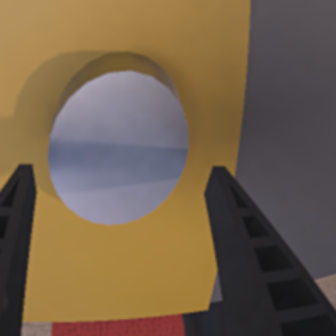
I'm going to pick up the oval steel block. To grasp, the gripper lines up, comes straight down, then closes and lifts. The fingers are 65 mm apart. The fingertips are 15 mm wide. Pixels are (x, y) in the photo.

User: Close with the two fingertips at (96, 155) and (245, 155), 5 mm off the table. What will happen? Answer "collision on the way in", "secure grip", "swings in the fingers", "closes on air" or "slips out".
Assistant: collision on the way in
